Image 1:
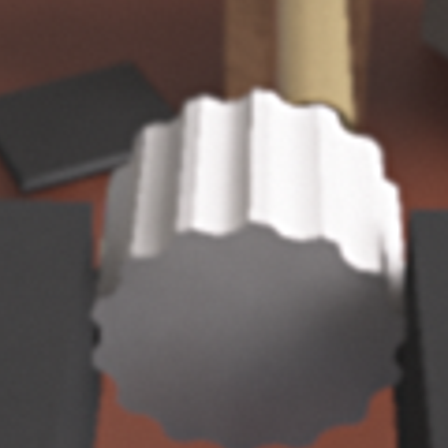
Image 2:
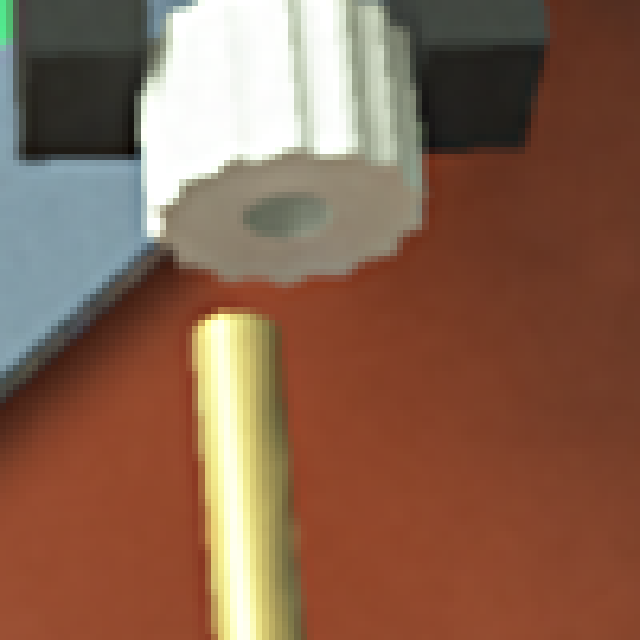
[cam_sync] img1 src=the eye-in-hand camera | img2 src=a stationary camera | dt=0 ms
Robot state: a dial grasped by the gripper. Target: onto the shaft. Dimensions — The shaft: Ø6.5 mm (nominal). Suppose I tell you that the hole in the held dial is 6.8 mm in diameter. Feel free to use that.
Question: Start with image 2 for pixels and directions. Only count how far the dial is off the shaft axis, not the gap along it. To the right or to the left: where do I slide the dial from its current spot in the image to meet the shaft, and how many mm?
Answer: To the left, 5 mm
